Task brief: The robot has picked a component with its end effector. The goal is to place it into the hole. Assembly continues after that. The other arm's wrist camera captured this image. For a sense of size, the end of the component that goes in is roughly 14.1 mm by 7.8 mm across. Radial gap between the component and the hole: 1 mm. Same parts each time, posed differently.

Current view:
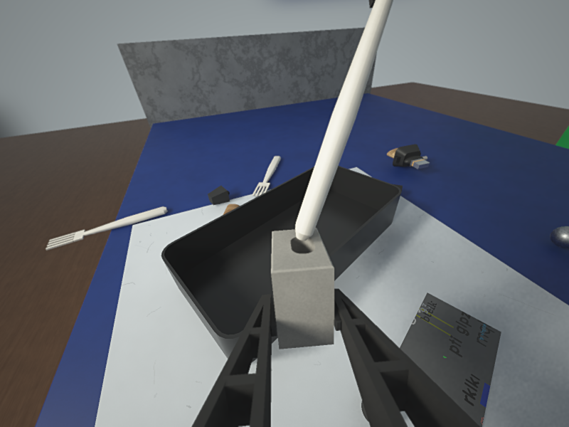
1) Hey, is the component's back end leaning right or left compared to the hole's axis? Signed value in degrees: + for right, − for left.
20
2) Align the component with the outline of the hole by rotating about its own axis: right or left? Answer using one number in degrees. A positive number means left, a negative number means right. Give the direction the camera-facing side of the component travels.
-7
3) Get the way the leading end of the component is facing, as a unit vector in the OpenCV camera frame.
[-0.28, 0.90, 0.33]

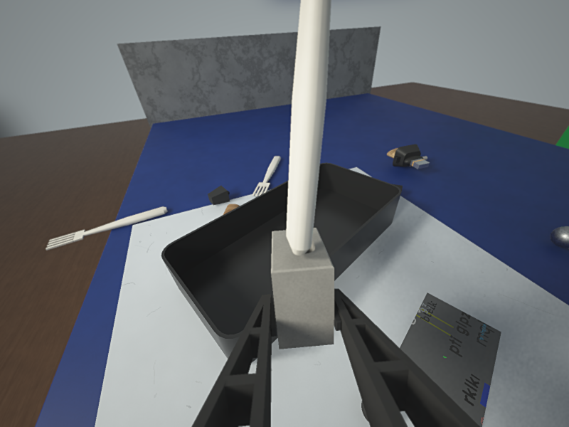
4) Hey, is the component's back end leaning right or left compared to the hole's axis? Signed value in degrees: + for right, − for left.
6
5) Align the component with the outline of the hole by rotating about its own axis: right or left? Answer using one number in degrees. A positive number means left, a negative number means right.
9
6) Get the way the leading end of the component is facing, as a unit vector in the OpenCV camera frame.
[-0.03, 0.90, 0.43]

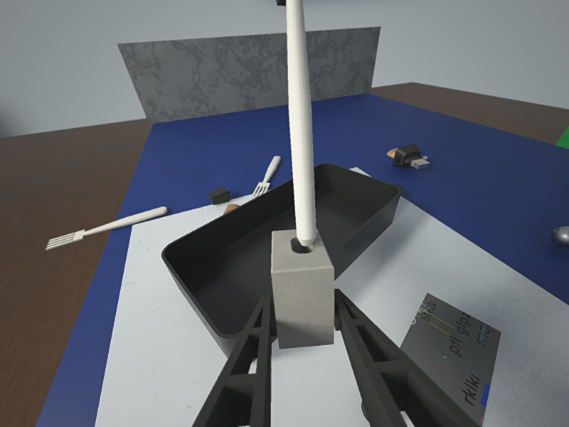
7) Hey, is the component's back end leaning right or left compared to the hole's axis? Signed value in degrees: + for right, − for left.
0
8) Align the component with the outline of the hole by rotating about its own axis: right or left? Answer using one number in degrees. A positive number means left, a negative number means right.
-5
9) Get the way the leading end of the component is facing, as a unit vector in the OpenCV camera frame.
[0.07, 0.96, 0.29]

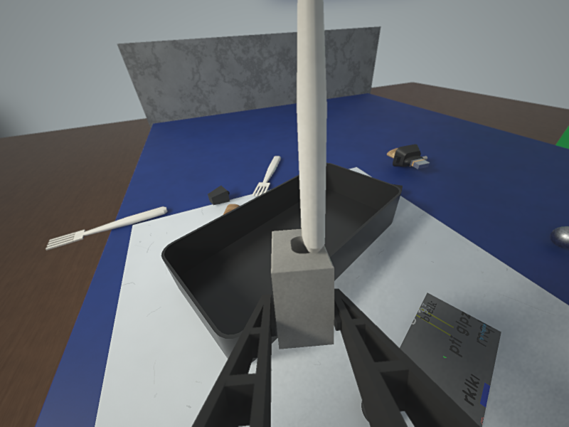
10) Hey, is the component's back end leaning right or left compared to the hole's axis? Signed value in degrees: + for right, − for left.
1
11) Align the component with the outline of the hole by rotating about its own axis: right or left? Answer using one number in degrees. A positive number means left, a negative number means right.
2
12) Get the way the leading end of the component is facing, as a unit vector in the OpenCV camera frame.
[0.06, 0.89, 0.44]

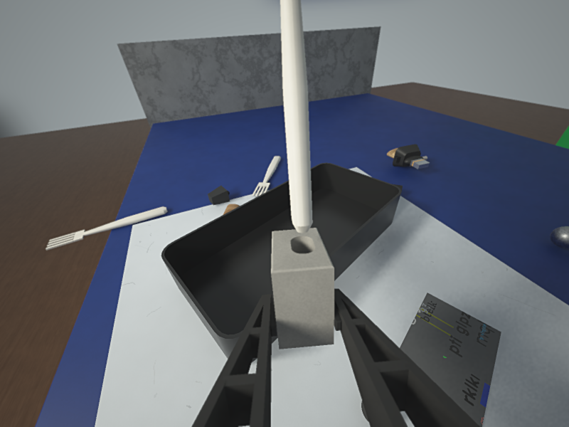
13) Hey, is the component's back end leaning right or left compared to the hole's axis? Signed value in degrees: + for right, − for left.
0
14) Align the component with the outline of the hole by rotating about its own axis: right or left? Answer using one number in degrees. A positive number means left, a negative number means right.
0
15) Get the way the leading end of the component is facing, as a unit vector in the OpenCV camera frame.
[0.07, 0.94, 0.34]

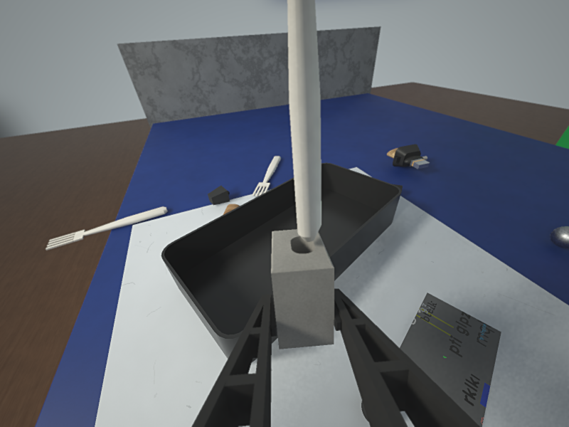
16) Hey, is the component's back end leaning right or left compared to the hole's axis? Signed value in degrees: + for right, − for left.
0
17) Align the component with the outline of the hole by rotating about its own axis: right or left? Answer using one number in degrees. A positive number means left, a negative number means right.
-25
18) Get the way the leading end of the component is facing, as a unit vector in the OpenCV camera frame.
[0.08, 0.88, 0.47]
